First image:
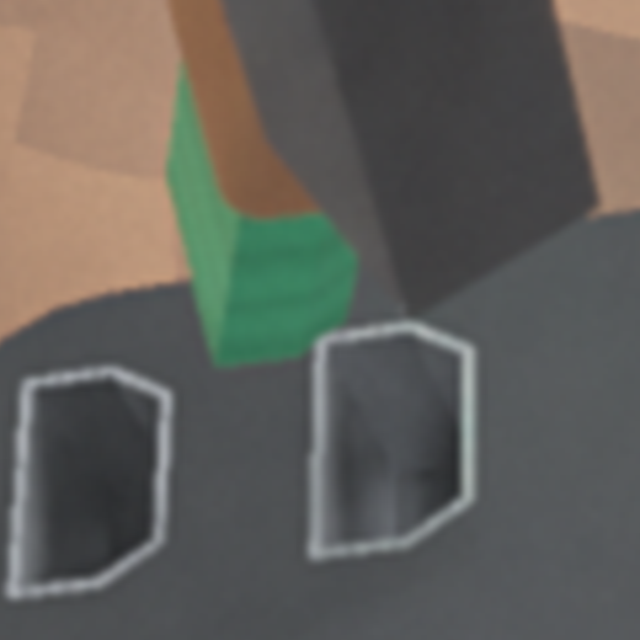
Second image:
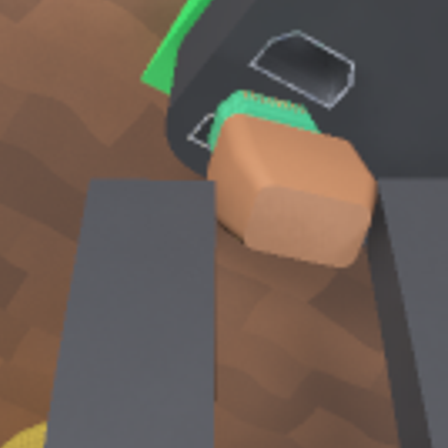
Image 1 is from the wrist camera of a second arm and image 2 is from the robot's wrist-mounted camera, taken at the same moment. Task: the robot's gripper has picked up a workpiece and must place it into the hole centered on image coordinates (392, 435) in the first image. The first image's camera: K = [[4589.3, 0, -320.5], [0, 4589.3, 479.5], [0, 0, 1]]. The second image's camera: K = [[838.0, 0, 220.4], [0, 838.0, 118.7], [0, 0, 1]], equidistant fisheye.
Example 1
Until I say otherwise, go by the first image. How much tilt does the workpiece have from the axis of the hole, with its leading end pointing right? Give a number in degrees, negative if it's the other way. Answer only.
-22.8
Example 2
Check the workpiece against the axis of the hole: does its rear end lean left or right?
right
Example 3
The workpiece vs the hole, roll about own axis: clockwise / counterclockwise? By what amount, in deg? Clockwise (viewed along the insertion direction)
counterclockwise, 14.7 deg
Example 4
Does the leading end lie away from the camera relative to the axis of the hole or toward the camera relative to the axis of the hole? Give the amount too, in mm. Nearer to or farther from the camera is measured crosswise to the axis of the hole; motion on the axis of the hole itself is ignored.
away, 6.4 mm
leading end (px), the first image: [257, 264]
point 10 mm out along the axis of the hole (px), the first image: [342, 341]
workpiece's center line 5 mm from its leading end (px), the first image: [267, 208]
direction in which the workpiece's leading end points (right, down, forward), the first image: [0.00, 0.58, 0.82]
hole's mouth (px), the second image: [308, 67]
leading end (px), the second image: [262, 123]
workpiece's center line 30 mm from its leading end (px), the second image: [303, 216]
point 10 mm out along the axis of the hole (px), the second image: [309, 110]
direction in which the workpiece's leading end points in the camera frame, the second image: [-0.10, -0.33, 0.94]
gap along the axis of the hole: 11.7 mm
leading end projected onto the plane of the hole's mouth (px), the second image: [264, 72]
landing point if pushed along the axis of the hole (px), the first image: [317, 374]
